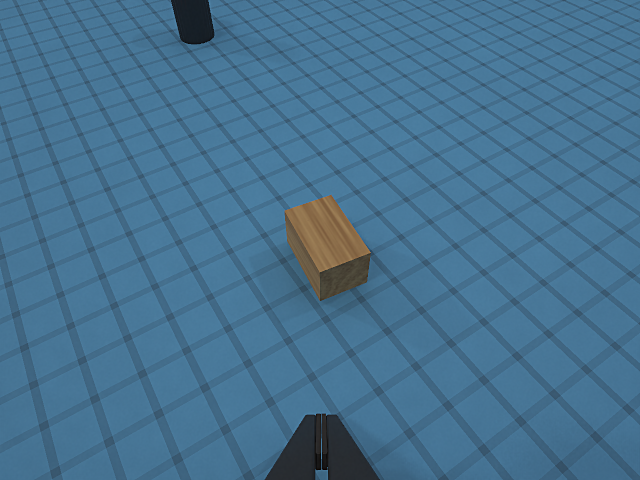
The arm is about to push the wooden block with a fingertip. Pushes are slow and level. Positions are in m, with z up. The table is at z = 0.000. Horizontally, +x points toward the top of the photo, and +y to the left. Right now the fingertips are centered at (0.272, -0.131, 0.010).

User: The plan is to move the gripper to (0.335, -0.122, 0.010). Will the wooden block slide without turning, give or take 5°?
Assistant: Yes.

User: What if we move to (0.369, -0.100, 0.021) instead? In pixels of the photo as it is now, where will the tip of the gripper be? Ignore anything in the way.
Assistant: (246, 177)

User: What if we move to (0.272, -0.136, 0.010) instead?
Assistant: (337, 420)

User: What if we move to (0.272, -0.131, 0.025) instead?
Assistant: (321, 402)

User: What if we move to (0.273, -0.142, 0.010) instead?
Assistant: (357, 416)
